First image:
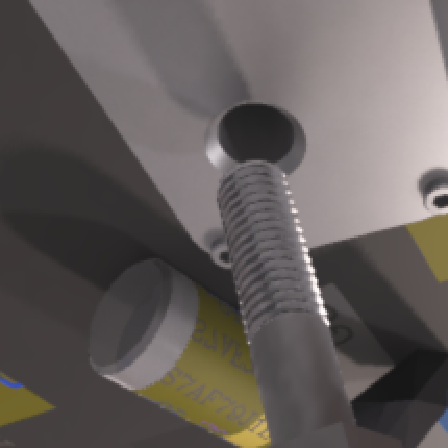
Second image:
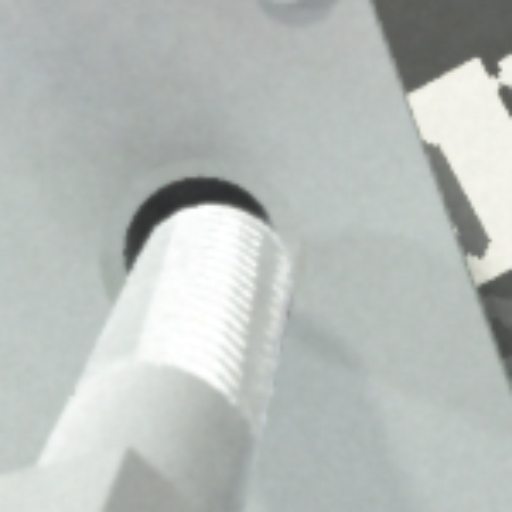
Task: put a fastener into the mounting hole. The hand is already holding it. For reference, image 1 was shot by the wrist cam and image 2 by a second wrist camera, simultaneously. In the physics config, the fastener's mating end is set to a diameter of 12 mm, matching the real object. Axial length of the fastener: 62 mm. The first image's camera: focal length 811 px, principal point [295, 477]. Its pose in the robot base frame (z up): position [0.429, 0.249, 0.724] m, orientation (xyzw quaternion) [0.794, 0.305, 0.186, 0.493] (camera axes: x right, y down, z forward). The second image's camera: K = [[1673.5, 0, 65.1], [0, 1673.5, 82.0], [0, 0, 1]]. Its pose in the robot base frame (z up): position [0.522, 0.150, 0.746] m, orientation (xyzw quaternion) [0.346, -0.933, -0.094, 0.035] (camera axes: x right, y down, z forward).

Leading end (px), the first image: [251, 189]
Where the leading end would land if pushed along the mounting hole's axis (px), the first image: [253, 150]
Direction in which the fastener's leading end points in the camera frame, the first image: [-0.20, -0.87, 0.46]
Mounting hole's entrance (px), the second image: [202, 258]
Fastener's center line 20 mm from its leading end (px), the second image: [180, 382]
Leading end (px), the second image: [217, 277]
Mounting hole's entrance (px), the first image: [255, 144]
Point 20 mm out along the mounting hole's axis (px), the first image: [251, 238]
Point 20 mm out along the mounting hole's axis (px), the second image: [225, 346]
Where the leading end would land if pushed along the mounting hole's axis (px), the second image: [207, 244]

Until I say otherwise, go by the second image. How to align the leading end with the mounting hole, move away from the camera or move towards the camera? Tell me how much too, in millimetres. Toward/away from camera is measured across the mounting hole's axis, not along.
1.1 mm away

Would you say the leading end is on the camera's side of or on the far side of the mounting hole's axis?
Camera's side

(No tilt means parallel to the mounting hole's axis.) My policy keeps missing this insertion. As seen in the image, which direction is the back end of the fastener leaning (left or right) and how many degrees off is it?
Left, 12 degrees

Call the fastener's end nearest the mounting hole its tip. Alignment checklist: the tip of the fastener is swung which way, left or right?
right

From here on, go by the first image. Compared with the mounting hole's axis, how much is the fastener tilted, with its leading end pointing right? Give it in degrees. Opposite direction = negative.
-12

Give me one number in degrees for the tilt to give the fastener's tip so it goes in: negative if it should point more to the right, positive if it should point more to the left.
-12°
